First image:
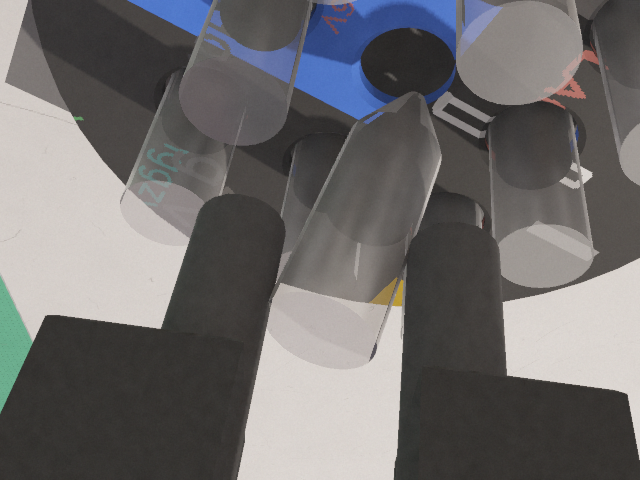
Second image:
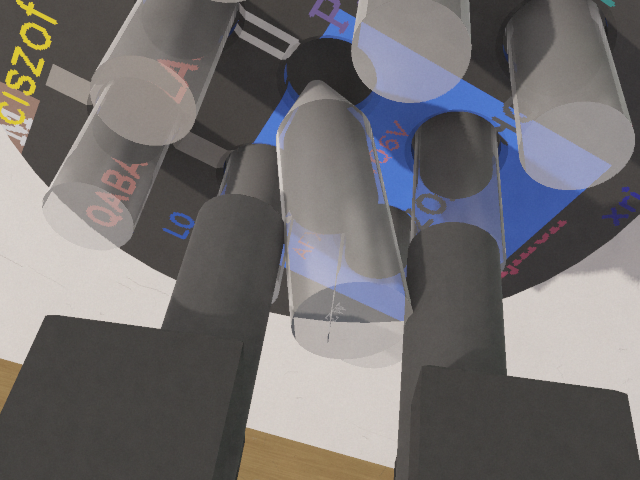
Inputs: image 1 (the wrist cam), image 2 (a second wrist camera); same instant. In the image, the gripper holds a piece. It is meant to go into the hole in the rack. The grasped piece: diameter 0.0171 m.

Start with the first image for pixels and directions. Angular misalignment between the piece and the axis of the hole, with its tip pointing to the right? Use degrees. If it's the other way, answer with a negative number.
12

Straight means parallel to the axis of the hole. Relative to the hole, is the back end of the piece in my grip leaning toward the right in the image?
No

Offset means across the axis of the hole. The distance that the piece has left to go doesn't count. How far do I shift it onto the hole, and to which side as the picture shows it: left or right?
1.9 mm to the left

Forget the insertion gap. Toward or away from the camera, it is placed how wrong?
Too far away from the camera

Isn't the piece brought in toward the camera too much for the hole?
No

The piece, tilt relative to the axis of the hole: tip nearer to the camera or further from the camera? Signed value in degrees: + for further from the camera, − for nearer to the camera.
1

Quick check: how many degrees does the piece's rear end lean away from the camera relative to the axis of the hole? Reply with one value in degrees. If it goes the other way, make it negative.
-1
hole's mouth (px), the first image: [406, 73]
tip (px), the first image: [414, 100]
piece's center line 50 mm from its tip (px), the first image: [333, 297]
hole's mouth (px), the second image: [329, 83]
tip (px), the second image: [316, 89]
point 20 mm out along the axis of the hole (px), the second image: [317, 145]
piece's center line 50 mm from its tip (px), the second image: [346, 286]
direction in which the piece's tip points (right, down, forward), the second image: [-0.09, -0.70, 0.70]
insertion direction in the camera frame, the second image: [0.12, -0.69, 0.71]
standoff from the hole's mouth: 5.6 mm
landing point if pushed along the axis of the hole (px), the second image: [319, 73]
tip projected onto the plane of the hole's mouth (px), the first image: [415, 83]
